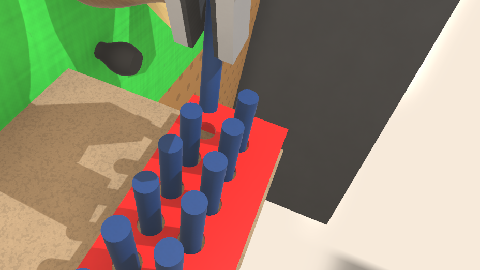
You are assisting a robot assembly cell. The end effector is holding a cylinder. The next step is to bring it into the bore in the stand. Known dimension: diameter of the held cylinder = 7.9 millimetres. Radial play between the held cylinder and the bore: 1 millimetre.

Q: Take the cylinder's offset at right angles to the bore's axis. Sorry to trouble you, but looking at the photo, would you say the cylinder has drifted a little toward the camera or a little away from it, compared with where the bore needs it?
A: away
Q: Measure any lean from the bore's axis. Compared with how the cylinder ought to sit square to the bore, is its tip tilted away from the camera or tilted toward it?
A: Toward it
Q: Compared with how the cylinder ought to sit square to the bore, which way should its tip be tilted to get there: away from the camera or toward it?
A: Away from the camera
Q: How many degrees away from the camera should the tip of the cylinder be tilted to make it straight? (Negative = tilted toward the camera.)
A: 12.1°
